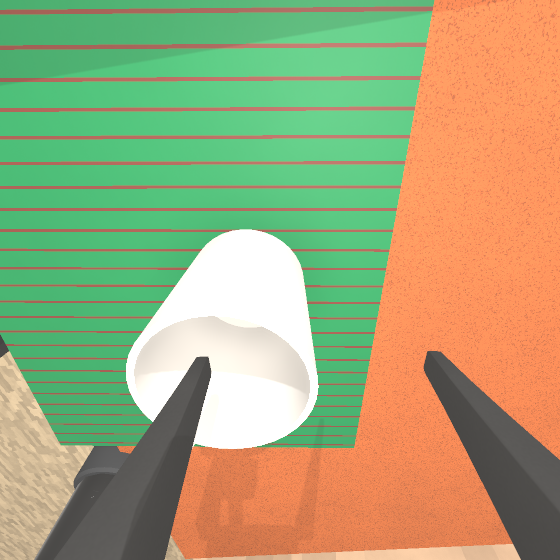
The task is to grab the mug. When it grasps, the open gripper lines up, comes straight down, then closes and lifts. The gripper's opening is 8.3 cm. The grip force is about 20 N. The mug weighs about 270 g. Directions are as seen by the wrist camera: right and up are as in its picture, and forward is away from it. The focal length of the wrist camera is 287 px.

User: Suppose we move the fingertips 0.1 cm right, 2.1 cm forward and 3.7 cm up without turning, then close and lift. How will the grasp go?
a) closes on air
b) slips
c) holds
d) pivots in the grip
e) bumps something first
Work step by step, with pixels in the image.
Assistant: Open fingertips: [223, 271] and [403, 265]
Their height above the table: 7.7 cm
Way in: a finger hits the mug at [211, 310].
Answer: e

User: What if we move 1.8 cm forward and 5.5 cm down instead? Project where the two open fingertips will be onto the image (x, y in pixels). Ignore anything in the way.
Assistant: [219, 475] and [405, 472]

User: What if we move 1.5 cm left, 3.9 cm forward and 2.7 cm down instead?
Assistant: [199, 394] and [358, 391]
